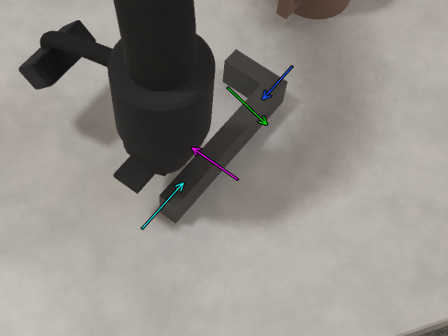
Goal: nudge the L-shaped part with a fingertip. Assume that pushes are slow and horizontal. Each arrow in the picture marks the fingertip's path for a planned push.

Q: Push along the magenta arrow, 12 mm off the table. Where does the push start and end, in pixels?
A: From (237, 179) to (192, 148)

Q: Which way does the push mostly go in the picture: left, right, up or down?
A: left

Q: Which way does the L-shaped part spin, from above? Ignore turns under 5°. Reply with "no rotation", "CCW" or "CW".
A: CW
